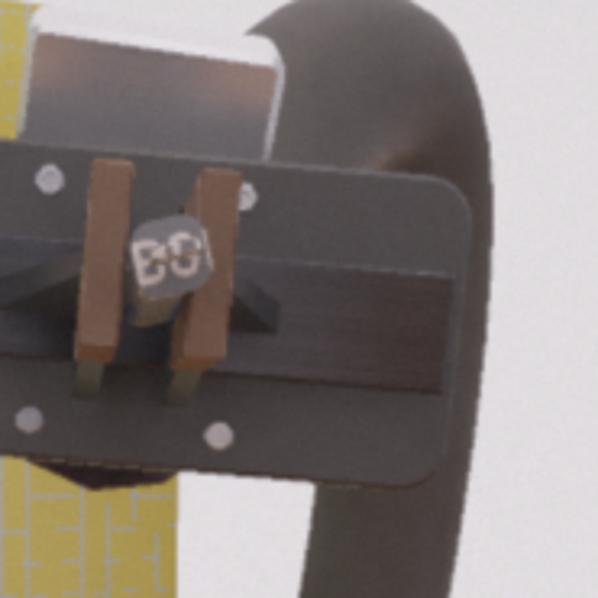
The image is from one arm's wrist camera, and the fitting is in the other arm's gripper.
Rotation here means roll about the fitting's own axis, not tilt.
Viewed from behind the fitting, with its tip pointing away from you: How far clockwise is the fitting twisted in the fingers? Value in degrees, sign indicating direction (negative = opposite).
+17
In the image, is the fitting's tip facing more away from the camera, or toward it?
toward
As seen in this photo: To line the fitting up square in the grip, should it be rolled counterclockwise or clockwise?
clockwise
